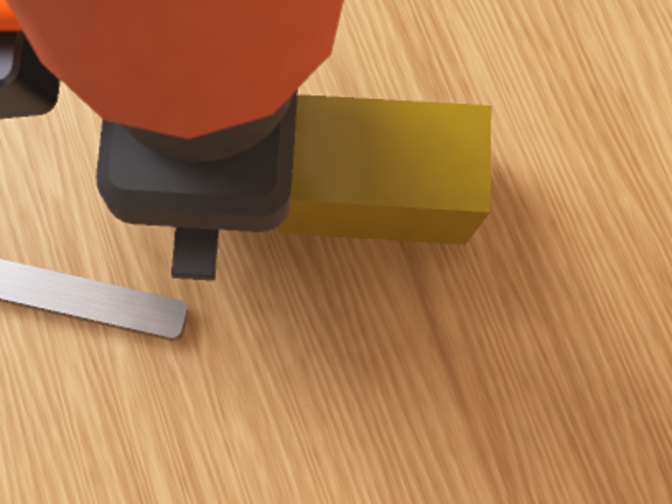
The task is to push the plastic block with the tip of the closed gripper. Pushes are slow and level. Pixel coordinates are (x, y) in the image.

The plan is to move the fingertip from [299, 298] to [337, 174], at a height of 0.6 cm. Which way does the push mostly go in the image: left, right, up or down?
up

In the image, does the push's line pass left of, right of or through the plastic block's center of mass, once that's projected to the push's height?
Left of it

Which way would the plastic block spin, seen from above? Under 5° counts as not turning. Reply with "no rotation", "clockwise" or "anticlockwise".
clockwise
